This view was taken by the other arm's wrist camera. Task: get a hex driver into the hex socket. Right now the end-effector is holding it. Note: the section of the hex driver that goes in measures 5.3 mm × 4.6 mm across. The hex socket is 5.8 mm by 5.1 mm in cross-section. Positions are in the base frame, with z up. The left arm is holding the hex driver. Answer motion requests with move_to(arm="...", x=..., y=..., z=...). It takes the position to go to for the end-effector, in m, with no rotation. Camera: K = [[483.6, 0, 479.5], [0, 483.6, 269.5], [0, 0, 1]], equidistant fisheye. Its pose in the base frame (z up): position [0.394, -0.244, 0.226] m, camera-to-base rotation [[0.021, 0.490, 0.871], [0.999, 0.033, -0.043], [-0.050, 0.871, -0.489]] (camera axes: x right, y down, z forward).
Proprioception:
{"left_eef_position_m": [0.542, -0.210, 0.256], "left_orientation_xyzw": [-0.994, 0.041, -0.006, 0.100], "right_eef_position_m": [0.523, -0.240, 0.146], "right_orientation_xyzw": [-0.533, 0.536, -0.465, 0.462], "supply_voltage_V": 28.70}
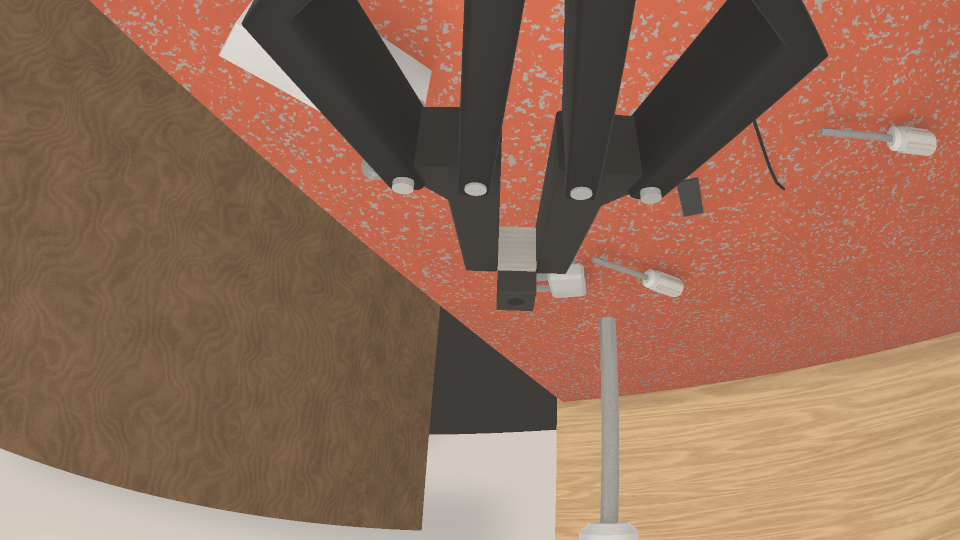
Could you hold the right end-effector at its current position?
move_to(arm="right", x=0.523, y=-0.240, z=0.146)

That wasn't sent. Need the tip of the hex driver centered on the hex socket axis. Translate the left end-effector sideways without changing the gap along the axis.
move_to(arm="left", x=0.533, y=-0.240, z=0.256)
